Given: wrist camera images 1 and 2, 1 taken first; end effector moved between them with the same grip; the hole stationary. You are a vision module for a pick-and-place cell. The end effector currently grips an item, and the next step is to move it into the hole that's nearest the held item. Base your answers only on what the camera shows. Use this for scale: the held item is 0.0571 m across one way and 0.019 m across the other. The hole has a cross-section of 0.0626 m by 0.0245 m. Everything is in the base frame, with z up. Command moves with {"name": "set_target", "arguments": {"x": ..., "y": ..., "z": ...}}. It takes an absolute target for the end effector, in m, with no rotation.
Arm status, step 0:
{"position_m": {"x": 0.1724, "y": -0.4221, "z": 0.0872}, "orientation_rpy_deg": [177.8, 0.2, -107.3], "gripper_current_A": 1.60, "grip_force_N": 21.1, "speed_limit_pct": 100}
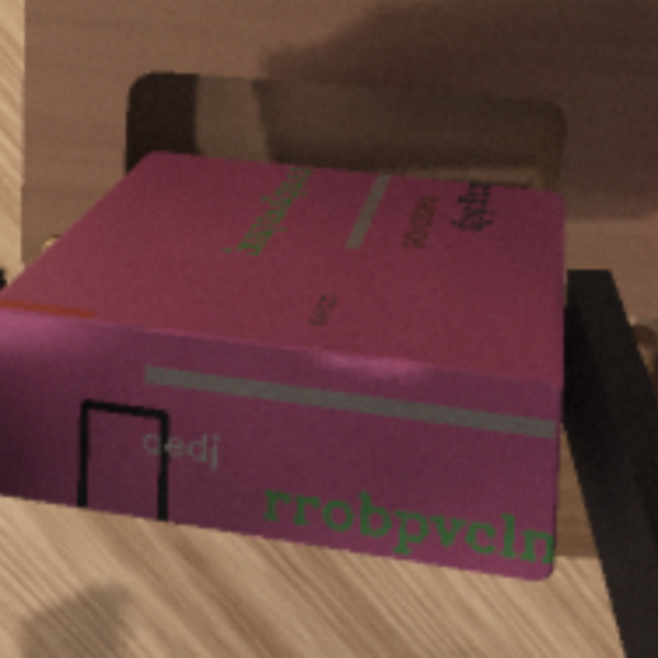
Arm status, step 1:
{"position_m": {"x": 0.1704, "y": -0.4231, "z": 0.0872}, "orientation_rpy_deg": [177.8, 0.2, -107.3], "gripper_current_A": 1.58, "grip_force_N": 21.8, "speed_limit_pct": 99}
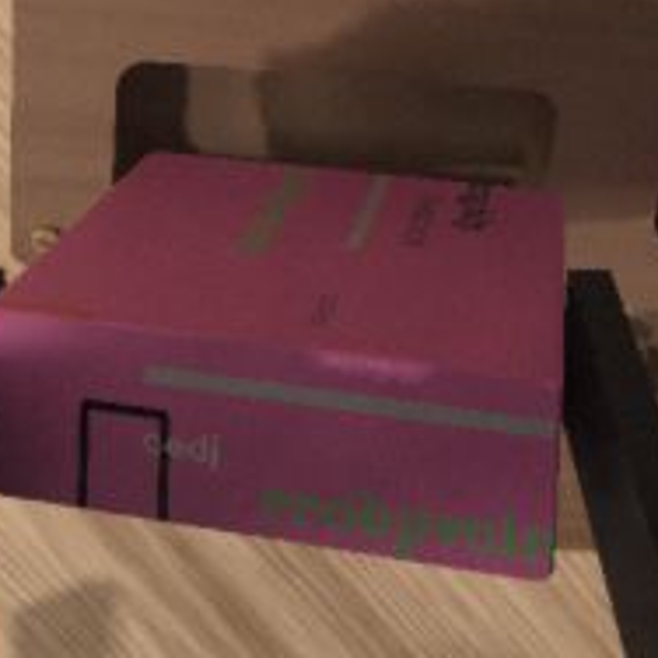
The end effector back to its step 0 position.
{"name": "set_target", "arguments": {"x": 0.1724, "y": -0.4221, "z": 0.0872}}

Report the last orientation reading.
[177.8, 0.2, -107.3]
